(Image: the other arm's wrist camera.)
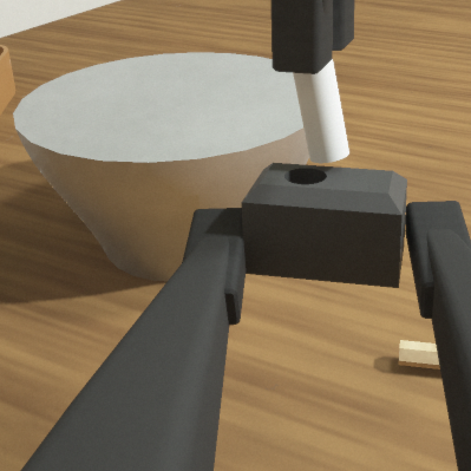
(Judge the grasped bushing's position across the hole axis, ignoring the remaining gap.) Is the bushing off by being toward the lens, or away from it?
Away from the lens, 5 mm.
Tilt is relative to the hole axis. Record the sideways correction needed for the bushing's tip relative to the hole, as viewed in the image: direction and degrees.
Left, 11°
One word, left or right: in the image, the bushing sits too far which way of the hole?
right
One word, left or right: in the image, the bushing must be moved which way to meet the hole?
left
